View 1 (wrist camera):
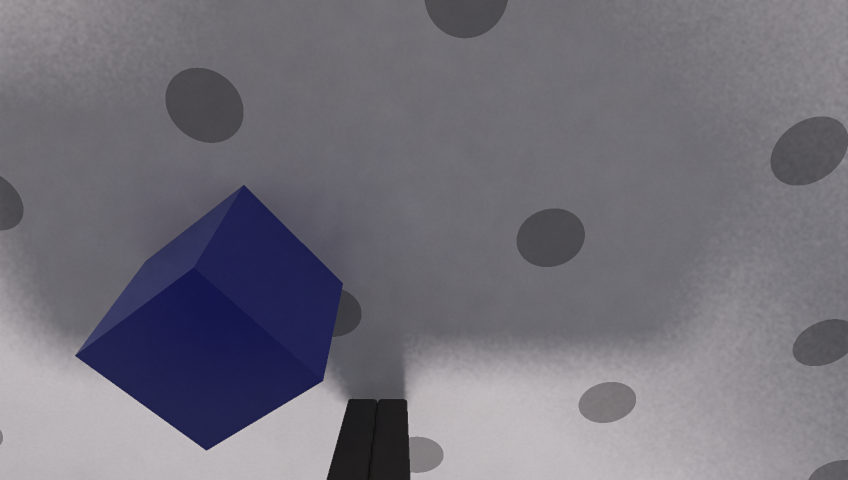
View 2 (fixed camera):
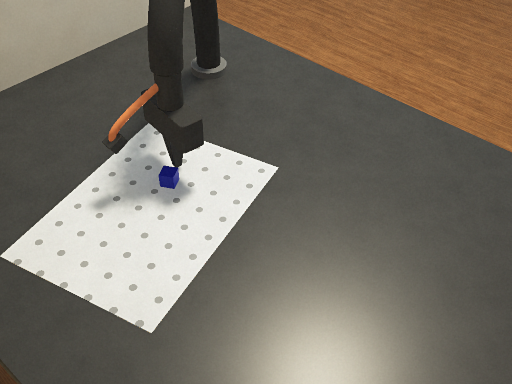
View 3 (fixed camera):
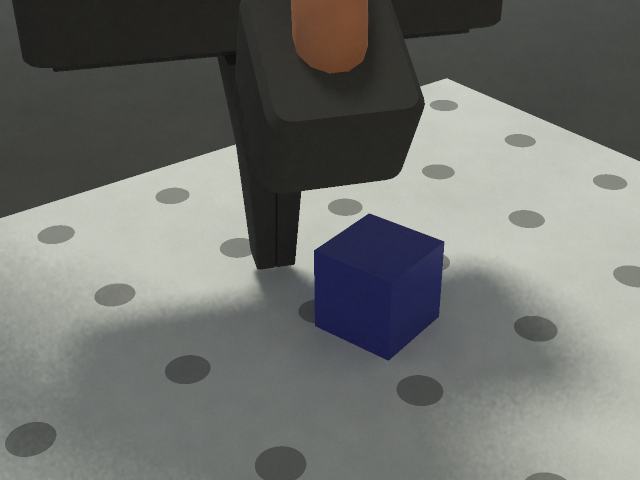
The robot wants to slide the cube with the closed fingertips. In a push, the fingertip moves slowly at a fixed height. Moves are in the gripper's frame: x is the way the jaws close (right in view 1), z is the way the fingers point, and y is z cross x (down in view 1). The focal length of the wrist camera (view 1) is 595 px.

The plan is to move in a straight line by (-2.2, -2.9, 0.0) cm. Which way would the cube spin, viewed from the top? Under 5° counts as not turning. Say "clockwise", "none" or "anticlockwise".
none

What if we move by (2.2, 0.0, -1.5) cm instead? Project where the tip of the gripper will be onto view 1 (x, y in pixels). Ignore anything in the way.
(475, 467)

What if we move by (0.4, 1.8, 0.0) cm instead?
(397, 466)
